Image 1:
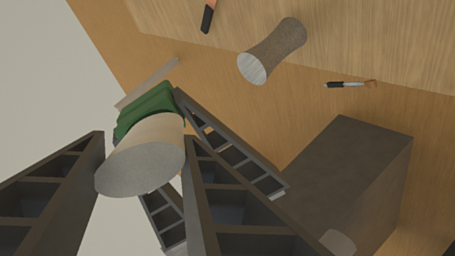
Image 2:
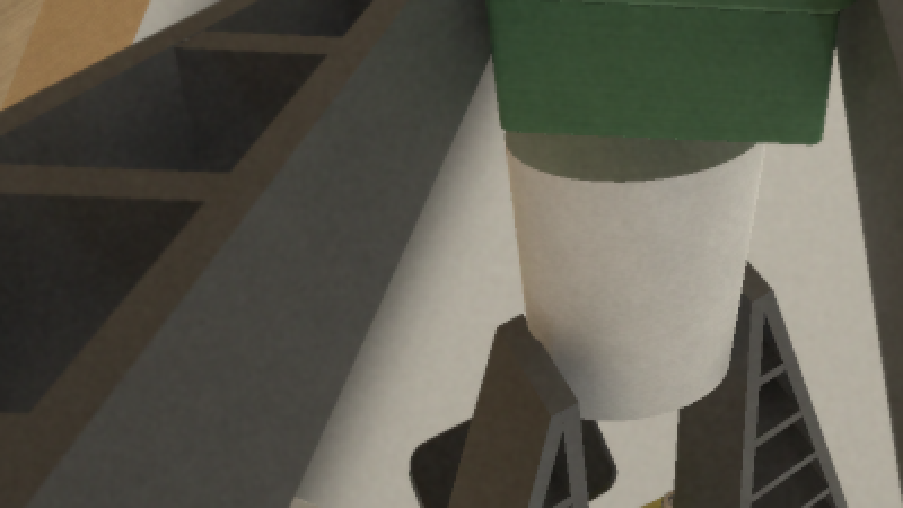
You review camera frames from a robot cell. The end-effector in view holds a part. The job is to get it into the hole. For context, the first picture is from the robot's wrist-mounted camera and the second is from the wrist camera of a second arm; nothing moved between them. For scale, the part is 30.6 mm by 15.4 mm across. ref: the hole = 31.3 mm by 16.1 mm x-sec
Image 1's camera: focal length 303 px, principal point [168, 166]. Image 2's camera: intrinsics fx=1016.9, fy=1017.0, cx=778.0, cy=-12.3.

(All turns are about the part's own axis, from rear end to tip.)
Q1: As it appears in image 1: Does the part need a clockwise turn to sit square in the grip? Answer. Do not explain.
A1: Yes
